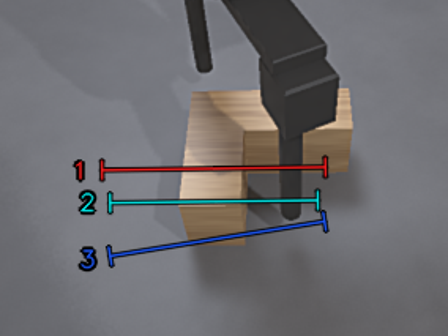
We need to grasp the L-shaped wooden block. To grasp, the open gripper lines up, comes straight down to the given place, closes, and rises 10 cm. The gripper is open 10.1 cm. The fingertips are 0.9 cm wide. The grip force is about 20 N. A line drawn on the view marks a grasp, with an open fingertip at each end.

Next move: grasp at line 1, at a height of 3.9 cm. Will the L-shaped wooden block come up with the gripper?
No
